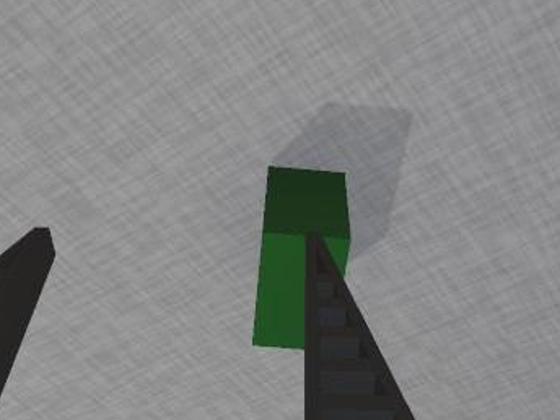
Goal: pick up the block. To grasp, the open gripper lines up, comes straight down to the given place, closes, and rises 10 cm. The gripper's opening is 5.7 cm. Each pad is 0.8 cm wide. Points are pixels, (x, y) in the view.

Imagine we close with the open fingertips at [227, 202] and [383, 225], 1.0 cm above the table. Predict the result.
It's held firmly, and lifts cleanly.
